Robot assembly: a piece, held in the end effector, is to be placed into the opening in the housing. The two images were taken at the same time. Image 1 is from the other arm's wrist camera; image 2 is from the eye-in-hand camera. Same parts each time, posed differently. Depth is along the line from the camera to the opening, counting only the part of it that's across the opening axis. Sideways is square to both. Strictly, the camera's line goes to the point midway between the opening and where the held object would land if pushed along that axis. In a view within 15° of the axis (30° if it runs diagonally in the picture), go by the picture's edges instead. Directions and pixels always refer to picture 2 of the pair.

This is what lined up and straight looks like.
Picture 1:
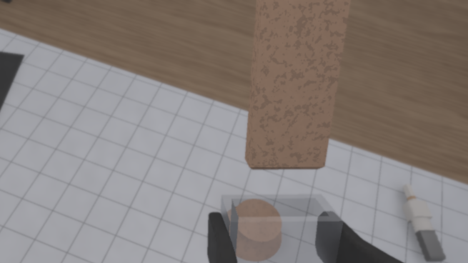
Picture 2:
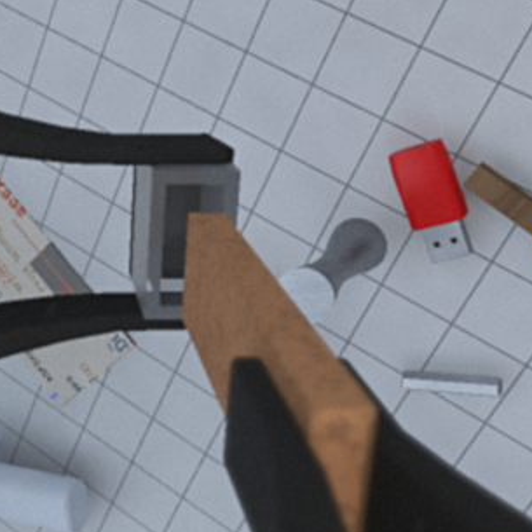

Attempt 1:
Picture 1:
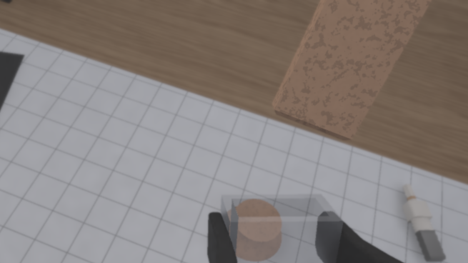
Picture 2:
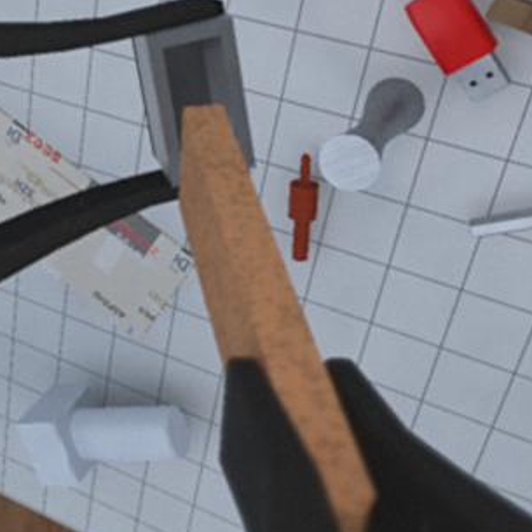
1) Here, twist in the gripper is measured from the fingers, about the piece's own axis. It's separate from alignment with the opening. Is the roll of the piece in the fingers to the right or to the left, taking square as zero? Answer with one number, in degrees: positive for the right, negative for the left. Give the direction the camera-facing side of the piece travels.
-4
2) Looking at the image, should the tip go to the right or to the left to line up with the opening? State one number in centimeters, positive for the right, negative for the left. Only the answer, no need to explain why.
+0.4
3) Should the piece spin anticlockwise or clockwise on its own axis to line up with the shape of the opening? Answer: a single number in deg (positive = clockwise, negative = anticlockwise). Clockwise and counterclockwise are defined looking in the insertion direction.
-9
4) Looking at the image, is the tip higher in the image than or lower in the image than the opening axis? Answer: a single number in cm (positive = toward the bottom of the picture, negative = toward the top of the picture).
+0.4
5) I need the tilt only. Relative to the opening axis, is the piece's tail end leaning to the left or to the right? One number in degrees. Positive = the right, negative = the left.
+2

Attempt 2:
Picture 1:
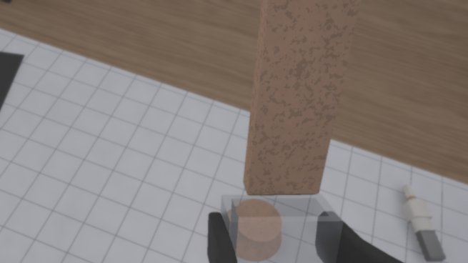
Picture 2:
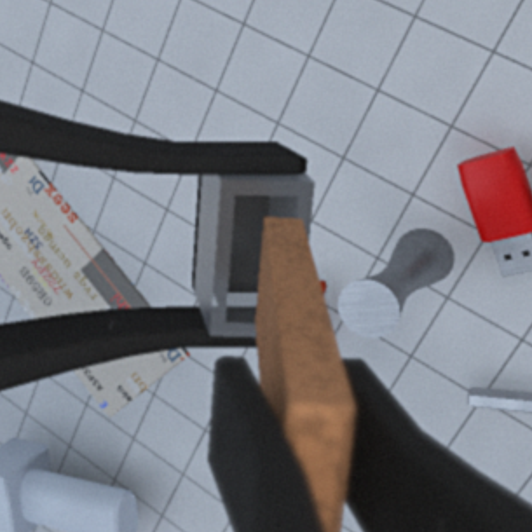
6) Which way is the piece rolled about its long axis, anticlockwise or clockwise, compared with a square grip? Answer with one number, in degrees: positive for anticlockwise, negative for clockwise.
0
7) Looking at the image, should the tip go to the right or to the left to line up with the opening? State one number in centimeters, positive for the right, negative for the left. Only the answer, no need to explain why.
-0.2
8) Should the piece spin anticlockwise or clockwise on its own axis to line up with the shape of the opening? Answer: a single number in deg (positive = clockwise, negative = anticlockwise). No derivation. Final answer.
0
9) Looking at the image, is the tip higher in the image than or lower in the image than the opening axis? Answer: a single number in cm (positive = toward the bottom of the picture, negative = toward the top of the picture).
0.0
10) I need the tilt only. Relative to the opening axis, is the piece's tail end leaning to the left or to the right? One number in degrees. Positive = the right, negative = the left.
-8

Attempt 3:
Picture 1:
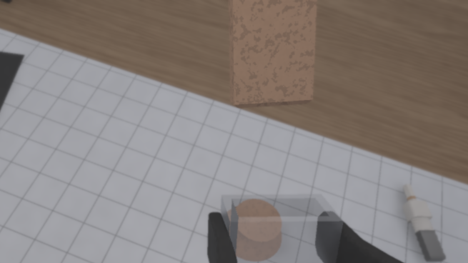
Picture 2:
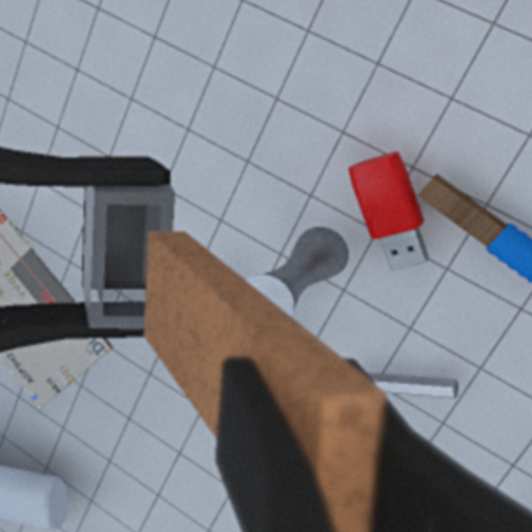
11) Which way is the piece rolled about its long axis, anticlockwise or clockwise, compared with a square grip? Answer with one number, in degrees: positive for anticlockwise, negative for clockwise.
0
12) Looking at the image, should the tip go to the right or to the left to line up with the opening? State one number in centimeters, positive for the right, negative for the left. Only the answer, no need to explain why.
-0.3
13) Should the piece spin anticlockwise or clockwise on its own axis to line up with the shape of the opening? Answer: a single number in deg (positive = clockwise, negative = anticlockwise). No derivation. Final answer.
0
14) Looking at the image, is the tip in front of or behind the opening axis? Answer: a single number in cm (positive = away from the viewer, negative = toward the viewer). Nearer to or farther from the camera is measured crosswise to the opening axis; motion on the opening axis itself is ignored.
-0.3
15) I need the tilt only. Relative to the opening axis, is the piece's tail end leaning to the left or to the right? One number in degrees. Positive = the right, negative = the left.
+6
